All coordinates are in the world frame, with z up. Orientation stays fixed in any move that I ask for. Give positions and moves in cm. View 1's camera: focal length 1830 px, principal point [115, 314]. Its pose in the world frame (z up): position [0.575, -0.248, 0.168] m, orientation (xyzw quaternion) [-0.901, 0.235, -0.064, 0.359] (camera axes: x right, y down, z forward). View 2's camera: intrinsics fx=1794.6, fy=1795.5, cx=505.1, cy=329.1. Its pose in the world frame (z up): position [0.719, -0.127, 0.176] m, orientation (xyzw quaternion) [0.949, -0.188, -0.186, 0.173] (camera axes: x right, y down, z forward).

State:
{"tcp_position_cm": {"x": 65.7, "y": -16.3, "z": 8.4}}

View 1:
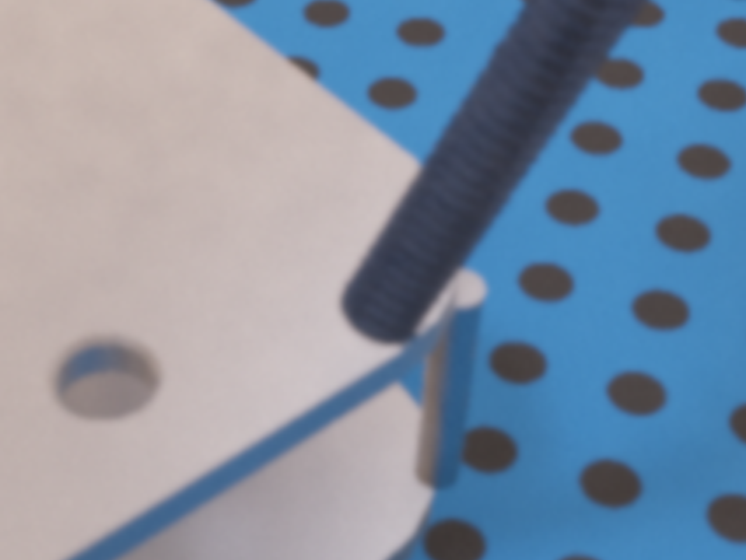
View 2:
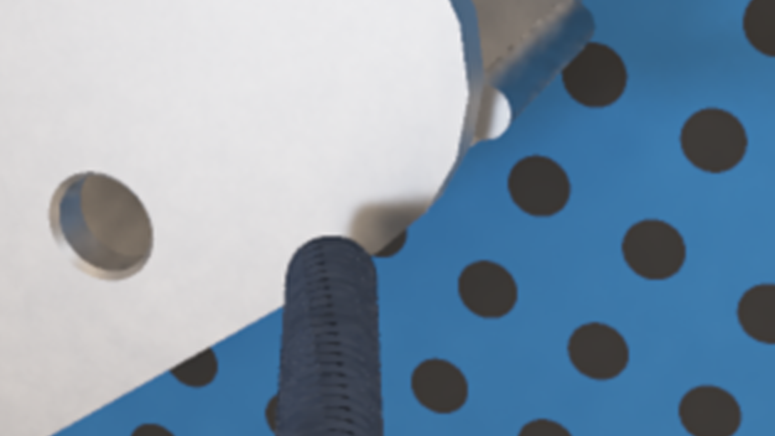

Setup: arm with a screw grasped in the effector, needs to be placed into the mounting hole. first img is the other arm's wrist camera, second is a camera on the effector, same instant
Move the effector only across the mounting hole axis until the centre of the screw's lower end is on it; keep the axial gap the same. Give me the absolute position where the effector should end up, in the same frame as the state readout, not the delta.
{"x": 63.4, "y": -15.2, "z": 8.4}
